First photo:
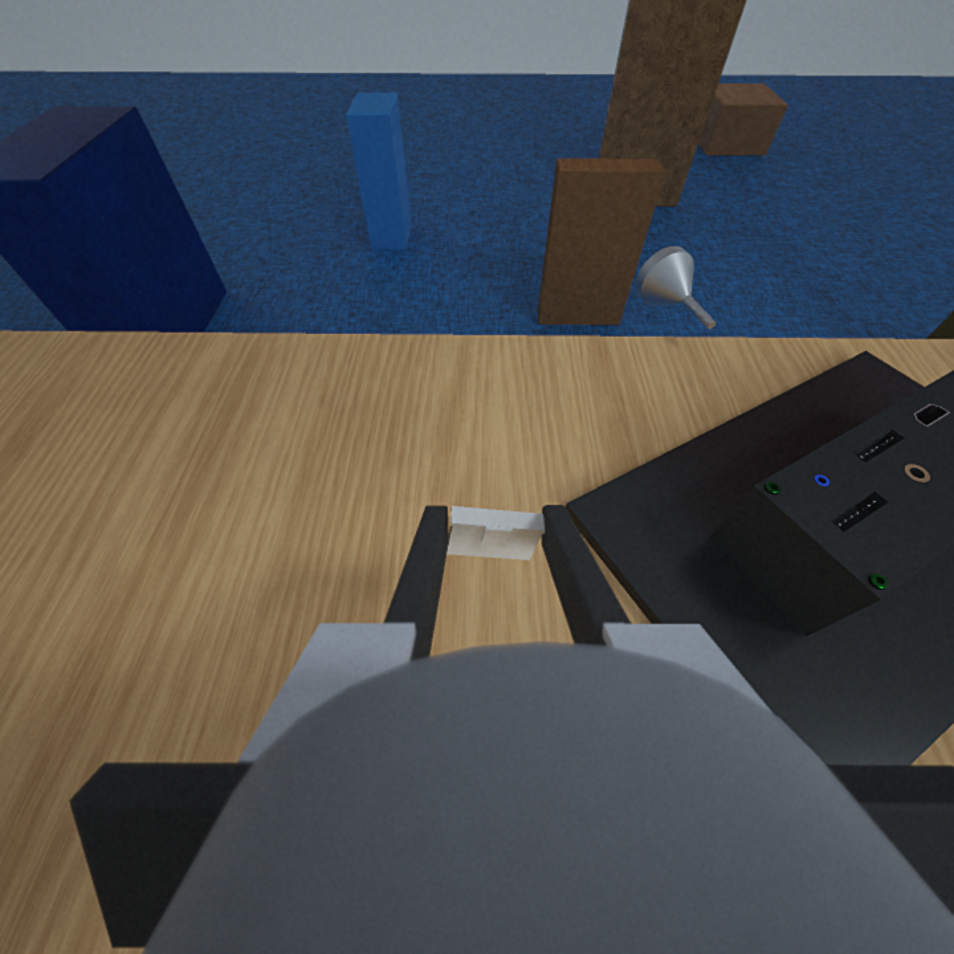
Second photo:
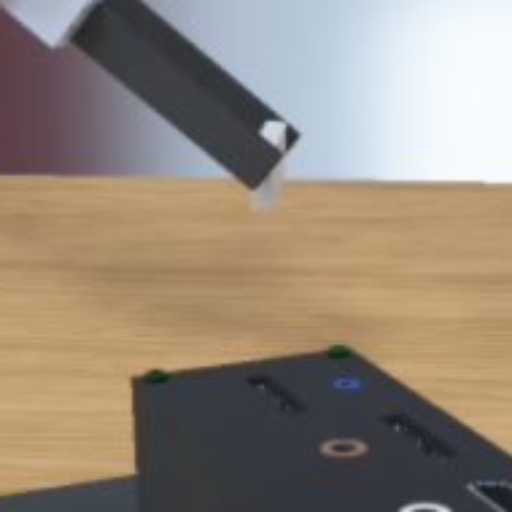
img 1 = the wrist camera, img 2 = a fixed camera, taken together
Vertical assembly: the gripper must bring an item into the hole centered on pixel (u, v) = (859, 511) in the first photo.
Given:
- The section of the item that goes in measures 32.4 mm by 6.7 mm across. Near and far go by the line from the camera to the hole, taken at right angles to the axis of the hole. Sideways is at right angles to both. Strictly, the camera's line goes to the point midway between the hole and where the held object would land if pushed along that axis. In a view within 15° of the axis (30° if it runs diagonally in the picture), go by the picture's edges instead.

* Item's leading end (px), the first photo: (488, 550)
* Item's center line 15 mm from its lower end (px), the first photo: (495, 529)
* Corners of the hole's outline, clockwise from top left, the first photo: (830, 520), (874, 491), (888, 502), (843, 532)
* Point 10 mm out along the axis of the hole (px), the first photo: (875, 499)
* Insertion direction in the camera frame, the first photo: [0.00, 0.58, 0.82]
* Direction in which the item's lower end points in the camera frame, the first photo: [-0.15, 0.63, 0.76]
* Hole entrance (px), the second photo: (277, 394)
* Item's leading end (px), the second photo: (268, 194)
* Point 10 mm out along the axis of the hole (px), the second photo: (276, 357)
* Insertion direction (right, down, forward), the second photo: [0.01, 0.96, 0.28]
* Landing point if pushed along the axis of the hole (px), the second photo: (269, 243)
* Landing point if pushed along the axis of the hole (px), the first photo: (487, 569)
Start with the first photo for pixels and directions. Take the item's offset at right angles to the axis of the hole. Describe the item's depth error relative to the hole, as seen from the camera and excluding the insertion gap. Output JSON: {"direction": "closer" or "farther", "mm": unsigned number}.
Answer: {"direction": "closer", "mm": 140.1}
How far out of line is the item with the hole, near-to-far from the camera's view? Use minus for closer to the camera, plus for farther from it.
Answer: -140.1 mm
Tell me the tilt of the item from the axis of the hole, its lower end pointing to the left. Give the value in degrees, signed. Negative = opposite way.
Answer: 3
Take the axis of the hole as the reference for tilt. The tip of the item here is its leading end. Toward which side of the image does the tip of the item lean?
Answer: Left
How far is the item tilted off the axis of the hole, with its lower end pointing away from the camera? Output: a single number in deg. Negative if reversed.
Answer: -9
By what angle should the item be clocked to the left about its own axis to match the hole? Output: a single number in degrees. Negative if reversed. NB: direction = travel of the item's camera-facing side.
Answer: -30
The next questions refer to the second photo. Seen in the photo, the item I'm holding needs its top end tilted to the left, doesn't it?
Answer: Yes
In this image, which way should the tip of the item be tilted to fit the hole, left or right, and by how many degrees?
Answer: Right, 3 degrees
